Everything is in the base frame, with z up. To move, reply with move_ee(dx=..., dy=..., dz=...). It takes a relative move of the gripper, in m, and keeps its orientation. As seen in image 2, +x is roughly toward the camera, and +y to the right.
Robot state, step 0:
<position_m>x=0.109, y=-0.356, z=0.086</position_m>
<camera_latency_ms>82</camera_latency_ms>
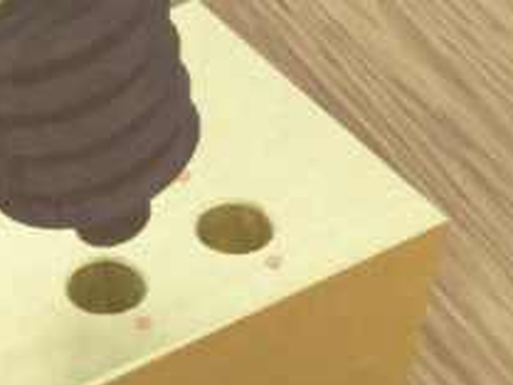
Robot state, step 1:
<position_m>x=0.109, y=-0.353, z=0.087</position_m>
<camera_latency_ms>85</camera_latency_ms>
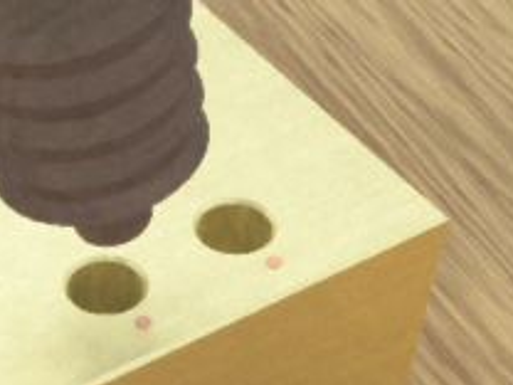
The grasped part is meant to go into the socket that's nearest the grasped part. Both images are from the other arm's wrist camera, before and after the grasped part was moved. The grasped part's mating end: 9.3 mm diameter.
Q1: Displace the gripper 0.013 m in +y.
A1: move_ee(dx=0.000, dy=0.013, dz=0.000)
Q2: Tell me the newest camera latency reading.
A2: 85 ms
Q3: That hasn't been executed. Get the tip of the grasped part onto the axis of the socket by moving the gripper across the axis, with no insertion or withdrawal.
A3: move_ee(dx=-0.001, dy=-0.001, dz=0.000)
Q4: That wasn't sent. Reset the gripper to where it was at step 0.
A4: move_ee(dx=0.000, dy=-0.003, dz=-0.001)
